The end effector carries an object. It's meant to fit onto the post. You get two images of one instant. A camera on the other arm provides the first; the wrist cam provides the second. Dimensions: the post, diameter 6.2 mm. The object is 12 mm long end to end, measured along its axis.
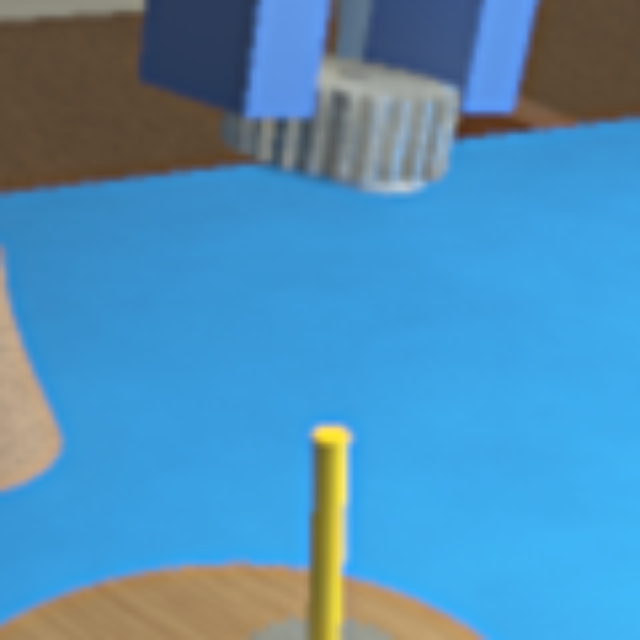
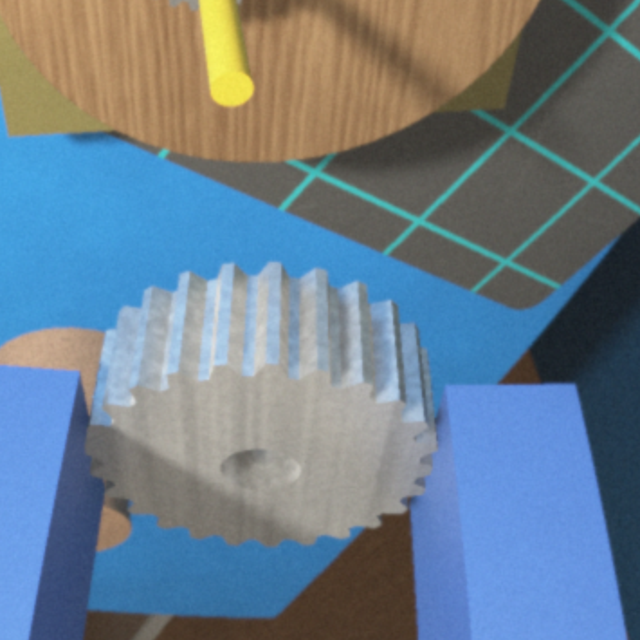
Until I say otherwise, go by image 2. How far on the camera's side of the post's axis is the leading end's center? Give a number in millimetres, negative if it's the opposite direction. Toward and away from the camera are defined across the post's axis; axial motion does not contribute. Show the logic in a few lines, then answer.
Image 2: leading end at [264, 375], post at [231, 89]
Image 1: leading end at [333, 154], post at [330, 434]
Let g be the gap along the axis, d the offset away from image 2's camera, and s the offset to the right in image 2
s ≈ -1.4 mm
In image 2 it looks 30.8 mm out along the axis: 0.6 g + 0.8 d + 0.01 s = 30.8
In image 1 it looks 43.6 mm out along the axis: 0.89 g + 0.27 d - 0.37 s = 43.6
Solving: g = 47.5 mm, d = 2.9 mm
Answer: -2.9

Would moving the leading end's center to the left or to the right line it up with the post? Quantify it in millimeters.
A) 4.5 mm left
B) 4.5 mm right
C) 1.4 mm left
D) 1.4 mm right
D

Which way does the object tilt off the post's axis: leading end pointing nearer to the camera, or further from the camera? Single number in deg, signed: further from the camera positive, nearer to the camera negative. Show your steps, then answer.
If it were straight, the object would be seen about 55° from end-on
It's seen about 53° from end-on
Its tail end leans 55 - 53 = 2° nearer to the camera, so its leading end points further from the camera
Answer: +2

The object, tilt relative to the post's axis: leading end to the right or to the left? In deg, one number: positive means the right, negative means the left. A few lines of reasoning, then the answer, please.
Leading end at [264, 375]
10 mm back along its center line: [261, 453]
If it were straight, that would be at [276, 454]
The difference has a component of 14.4 px to the left
At about 9.88 px/mm, that's 14.4 / 9.88 = 1.5 mm
Its tail end leans asin(1.5 / 10) = 9° that way, so its leading end points to the right
Answer: +9

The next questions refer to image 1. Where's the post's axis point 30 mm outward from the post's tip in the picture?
[336, 268]

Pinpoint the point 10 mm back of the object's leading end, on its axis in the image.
[343, 87]

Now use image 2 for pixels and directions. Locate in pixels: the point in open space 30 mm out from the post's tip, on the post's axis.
[256, 240]

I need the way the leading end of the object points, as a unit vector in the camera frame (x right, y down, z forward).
[0.05, -0.63, 0.77]

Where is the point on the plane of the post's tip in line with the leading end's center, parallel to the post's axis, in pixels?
[224, 104]

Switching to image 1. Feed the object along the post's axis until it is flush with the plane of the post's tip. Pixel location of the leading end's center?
[323, 427]

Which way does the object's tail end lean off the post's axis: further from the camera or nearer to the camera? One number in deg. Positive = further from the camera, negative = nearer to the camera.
+5

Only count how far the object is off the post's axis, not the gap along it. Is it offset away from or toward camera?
Away
